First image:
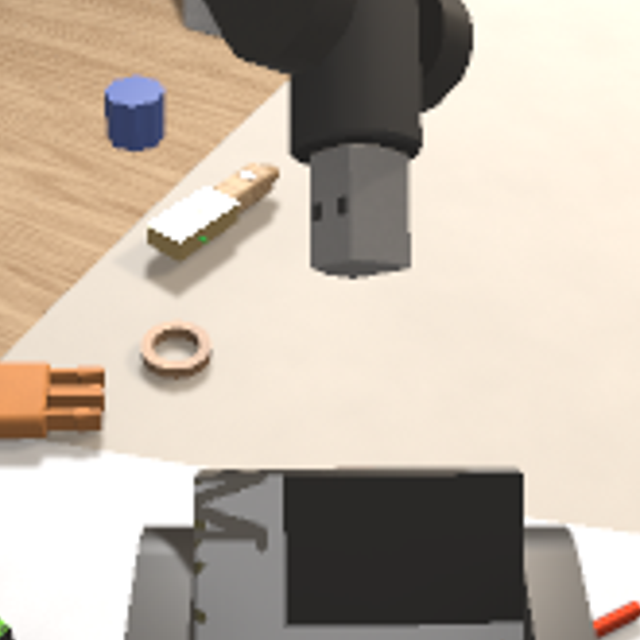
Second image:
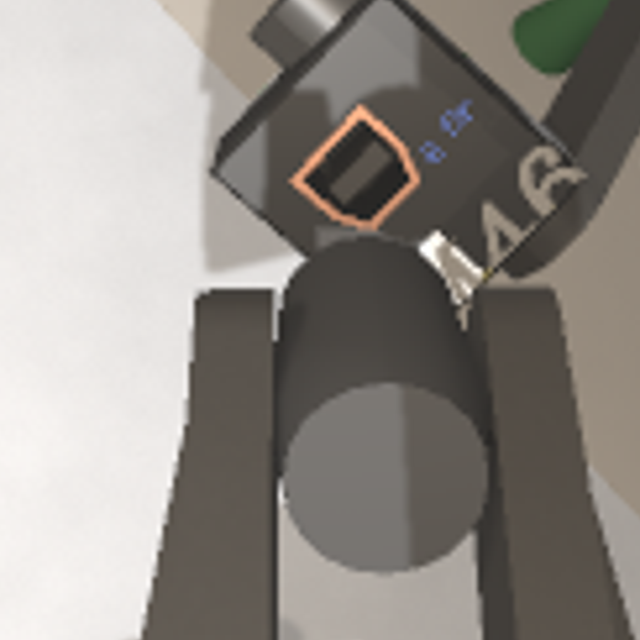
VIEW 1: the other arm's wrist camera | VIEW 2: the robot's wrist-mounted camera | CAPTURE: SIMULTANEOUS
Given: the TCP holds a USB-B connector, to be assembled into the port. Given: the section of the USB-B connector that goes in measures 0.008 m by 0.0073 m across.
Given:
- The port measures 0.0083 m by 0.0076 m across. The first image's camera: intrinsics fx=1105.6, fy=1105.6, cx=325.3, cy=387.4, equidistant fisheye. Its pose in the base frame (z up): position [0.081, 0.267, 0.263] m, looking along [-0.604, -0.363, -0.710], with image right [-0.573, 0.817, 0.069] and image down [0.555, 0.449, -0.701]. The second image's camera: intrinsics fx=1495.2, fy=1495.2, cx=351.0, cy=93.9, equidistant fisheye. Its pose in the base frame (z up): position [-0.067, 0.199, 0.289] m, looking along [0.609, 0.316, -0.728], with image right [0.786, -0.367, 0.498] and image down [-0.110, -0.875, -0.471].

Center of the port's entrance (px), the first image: (380, 468)
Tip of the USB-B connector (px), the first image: (356, 270)
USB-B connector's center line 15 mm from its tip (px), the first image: (354, 126)
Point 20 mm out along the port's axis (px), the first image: (378, 261)
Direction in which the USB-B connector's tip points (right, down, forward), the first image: [0.01, 1.00, -0.07]
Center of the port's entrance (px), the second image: (360, 175)
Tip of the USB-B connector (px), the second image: (360, 274)
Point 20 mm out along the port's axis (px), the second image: (369, 232)
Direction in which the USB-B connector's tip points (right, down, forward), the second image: [-0.03, -0.18, 0.98]
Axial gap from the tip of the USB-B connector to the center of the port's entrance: 19.8 mm
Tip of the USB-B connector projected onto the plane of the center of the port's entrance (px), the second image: (353, 212)
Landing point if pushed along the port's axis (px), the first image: (358, 468)

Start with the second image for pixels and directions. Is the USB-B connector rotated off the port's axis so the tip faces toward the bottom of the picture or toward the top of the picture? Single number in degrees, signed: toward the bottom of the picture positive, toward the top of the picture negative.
0

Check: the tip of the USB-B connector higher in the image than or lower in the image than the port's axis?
Lower

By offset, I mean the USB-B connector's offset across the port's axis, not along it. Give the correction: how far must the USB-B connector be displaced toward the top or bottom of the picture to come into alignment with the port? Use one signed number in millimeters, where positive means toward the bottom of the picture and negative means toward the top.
-3.6 mm

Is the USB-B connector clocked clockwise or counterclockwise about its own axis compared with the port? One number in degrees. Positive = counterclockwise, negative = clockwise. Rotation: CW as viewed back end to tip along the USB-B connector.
43

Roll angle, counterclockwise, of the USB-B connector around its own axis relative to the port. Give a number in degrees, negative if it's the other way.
43
